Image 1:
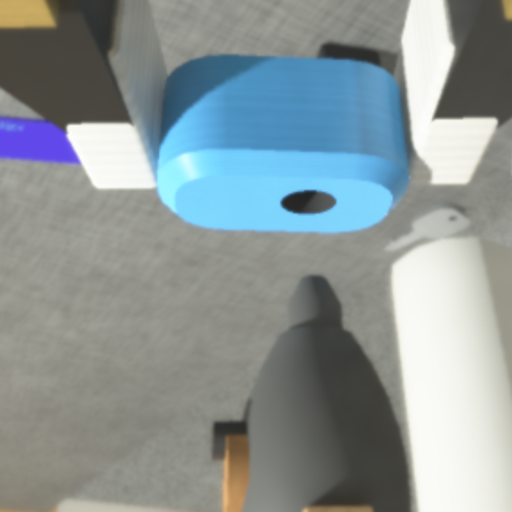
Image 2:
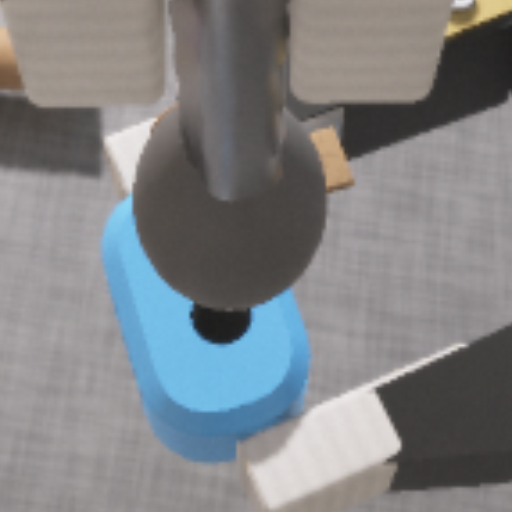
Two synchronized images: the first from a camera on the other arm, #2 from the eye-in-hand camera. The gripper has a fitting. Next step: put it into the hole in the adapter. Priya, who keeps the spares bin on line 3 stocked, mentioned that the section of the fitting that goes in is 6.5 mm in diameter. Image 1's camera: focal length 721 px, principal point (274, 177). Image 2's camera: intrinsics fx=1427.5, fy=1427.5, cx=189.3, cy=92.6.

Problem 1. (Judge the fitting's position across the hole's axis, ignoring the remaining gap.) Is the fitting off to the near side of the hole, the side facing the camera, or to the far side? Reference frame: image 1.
near
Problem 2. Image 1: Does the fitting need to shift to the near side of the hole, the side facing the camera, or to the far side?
far
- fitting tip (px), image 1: (313, 279)
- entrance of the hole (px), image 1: (308, 202)
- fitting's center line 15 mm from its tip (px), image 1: (318, 409)
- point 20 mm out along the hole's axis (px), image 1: (313, 359)
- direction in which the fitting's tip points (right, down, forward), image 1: [-0.01, -0.88, 0.47]
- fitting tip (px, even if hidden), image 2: (231, 282)
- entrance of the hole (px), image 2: (221, 315)
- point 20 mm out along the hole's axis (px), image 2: (219, 254)
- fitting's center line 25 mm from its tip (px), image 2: (229, 193)
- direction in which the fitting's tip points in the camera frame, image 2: [0.03, 0.45, 0.89]
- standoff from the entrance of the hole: 10.7 mm
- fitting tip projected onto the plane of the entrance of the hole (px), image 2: (231, 312)
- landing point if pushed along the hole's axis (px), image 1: (310, 198)
